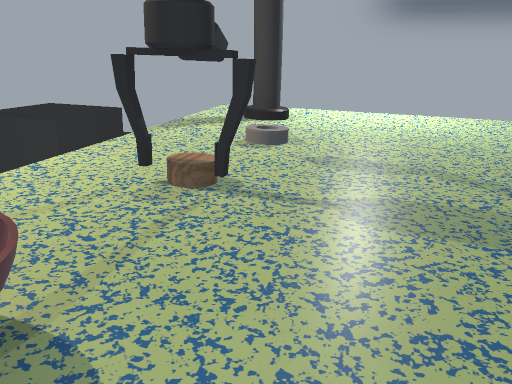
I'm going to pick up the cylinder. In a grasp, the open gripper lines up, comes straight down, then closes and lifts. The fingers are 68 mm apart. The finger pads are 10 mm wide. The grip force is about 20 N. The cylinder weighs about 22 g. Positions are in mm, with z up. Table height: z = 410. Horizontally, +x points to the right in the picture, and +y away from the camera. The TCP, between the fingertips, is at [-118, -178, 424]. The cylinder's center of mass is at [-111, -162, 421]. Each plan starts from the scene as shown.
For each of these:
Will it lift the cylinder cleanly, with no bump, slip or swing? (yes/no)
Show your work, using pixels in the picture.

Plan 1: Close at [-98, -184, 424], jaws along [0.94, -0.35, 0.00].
Open fingertips: [169, 168] and [239, 177]
Their height above the table: 14 mm
Way in: a finger hits the cylinder at [171, 158].
Answer: no

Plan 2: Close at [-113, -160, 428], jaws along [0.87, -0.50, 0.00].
Open fingertips: [162, 156] and [221, 166]
Their height above the table: 18 mm
Way in: clear.
The fingers overlap it by 4 mm from their tips.
Width at the pads: 45 mm
Once gripped, the pads press on it head-on.
Weight: about 22 g
Center of mass: [192, 169], 1 mm horizontally from the middle of where it's gripped
The pads can hold that.
Answer: yes

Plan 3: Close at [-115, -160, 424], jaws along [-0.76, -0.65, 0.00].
Open fingertips: [154, 170] and [218, 161]
Their height above the table: 14 mm
Way in: clear.
The fingers overlap it by 9 mm from their tips.
Width at the pads: 45 mm
Once gripped, the pads press on it head-on.
Weight: about 22 g
Center of mass: [192, 169], 5 mm horizontally from the middle of where it's gripped
The pads can hold that.
Answer: yes

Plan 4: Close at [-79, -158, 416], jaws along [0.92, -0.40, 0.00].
Open fingertips: [196, 170] and [260, 179]
Their height above the table: 6 mm
Way in: a finger hits the cylinder at [197, 152].
Answer: no

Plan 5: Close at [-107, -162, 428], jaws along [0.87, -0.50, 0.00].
Open fingertips: [168, 157] and [227, 167]
Their height above the table: 18 mm
Way in: clear.
The fingers overlap it by 4 mm from their tips.
Width at the pads: 46 mm
Once gripped, the pads press on it head-on.
Weight: about 22 g
Center of mass: [192, 169], 2 mm horizontally from the middle of where it's gripped
The pads can hold that.
Answer: yes

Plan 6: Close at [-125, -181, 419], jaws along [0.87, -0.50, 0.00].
Open fingertips: [145, 170] and [204, 182]
Their height above the table: 9 mm
Way in: clear.
The fingers overlap it by 13 mm from their tips.
They meet a corner or a slope.
That's too steep for friction to hold.
Answer: no
